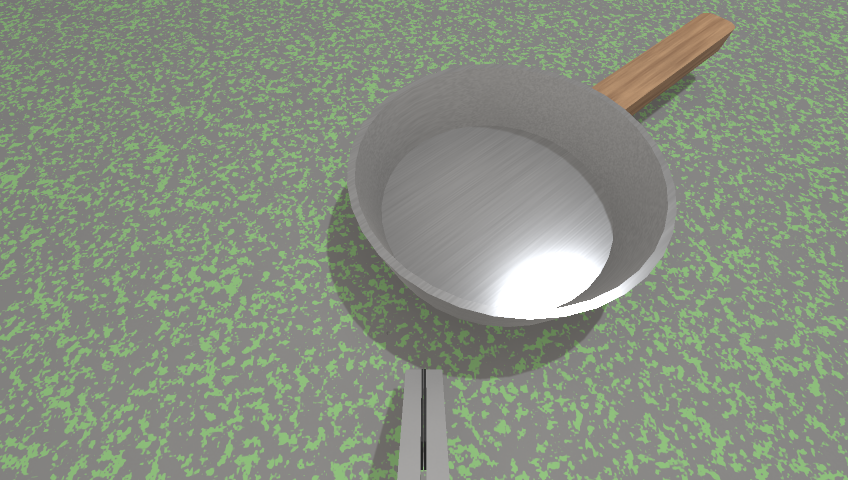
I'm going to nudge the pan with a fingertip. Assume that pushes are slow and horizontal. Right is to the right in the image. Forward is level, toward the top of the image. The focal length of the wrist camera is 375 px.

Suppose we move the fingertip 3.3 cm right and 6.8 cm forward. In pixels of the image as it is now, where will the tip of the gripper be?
[491, 236]

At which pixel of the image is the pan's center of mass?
[512, 186]

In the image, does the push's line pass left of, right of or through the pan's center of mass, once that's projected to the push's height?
Through it

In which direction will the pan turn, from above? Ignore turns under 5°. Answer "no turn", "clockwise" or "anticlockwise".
no turn
